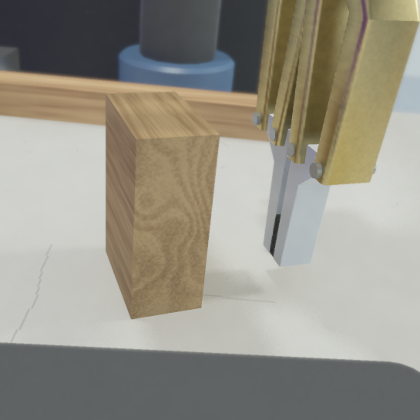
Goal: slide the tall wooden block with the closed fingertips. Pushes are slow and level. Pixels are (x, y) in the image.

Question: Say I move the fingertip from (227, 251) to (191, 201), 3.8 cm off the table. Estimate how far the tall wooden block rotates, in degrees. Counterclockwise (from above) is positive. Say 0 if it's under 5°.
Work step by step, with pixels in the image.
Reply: In the image, it goes mostly up.
The center of mass is at (153, 201). Projected to the push's height, it's at (154, 182).
The push's line passes right of the center of mass.
Pushing up, right of the center of mass, turns it counterclockwise.
Answer: 7
